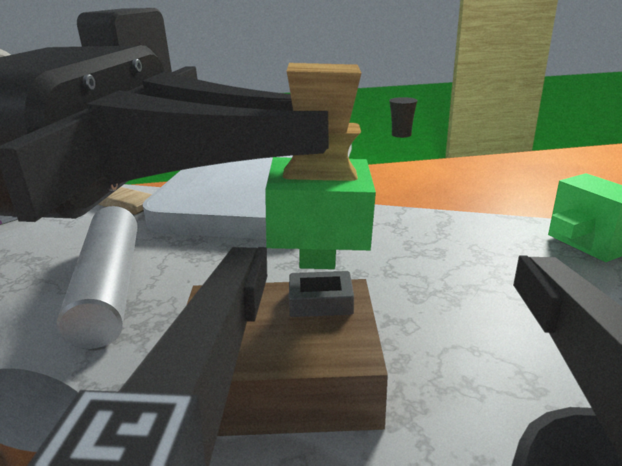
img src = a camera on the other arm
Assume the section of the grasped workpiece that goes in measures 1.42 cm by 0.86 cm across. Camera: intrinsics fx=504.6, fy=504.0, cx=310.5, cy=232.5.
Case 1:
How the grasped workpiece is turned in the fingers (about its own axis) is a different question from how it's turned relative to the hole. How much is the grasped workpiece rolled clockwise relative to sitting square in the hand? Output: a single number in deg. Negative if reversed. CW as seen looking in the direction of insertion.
-9
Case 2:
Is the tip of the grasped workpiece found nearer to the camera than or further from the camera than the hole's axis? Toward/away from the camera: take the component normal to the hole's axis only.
further
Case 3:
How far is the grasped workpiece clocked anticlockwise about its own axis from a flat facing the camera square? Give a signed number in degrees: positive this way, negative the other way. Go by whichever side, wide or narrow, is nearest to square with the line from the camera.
1
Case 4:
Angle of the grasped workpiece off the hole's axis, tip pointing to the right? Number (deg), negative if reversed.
-3
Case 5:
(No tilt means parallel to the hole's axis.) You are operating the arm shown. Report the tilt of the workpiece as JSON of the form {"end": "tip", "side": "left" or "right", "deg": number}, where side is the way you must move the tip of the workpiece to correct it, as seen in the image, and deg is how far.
{"end": "tip", "side": "right", "deg": 3}
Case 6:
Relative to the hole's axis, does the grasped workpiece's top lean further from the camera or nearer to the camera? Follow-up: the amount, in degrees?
0°
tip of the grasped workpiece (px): (317, 263)
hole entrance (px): (320, 284)
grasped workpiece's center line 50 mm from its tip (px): (321, 142)
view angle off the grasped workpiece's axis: 60°
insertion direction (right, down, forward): [0.03, 0.89, 0.45]
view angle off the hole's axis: 57°
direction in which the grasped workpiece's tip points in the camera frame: [-0.02, 0.89, 0.45]
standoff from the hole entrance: 6.1 mm
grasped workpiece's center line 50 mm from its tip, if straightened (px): (313, 142)
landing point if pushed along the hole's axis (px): (317, 276)
